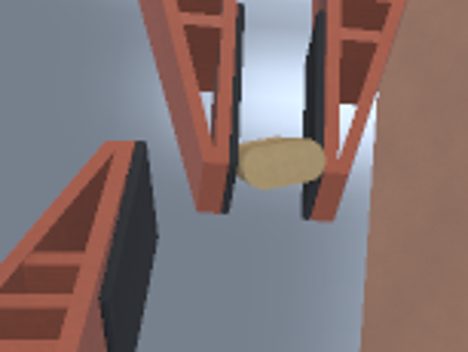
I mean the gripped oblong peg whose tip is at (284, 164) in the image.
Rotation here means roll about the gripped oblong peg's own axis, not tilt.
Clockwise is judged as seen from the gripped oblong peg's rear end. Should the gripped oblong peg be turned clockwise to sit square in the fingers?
No

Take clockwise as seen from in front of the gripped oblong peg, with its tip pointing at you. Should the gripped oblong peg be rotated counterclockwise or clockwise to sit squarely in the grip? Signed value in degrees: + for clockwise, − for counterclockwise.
15.5
